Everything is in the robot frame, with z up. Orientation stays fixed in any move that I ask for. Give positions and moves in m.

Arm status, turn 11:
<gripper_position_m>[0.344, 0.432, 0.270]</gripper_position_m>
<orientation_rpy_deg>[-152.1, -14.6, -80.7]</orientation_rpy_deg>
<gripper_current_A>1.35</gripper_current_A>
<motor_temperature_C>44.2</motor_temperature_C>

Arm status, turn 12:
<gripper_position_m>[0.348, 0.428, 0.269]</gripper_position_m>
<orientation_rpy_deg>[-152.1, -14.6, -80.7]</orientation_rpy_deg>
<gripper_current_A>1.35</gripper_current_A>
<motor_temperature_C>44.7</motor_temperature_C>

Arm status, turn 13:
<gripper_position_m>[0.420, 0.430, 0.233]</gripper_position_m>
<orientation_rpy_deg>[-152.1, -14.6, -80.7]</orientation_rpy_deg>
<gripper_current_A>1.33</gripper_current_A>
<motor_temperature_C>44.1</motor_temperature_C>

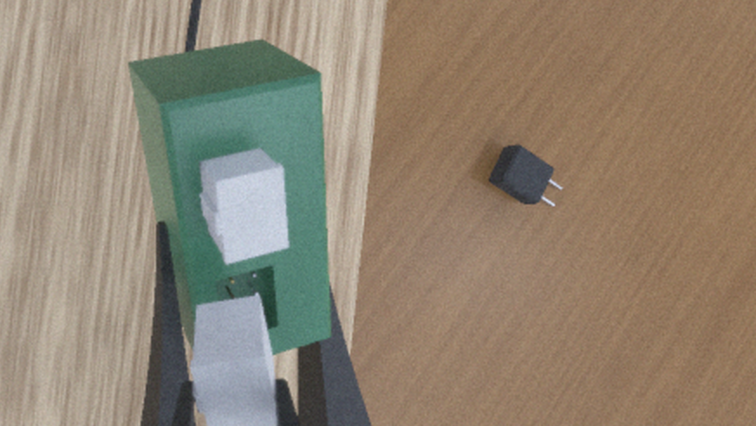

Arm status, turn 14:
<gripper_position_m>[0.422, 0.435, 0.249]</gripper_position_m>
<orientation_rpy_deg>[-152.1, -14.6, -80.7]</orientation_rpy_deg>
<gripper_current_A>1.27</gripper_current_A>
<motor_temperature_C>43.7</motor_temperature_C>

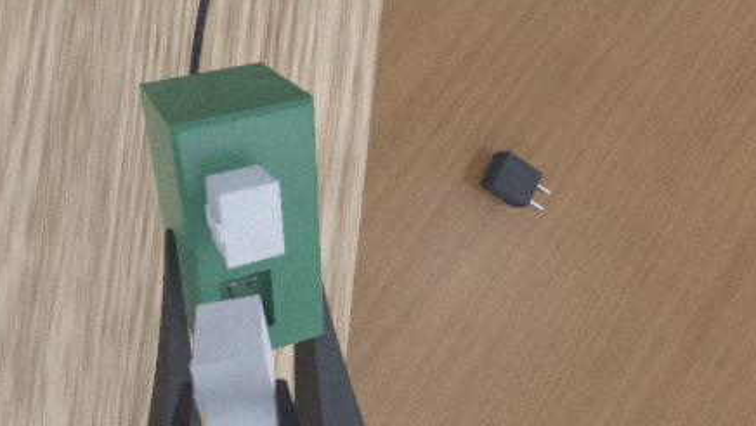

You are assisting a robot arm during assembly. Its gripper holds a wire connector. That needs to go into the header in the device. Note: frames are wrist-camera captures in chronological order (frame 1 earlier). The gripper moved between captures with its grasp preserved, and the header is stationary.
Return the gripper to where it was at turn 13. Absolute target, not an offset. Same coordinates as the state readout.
[0.420, 0.430, 0.233]
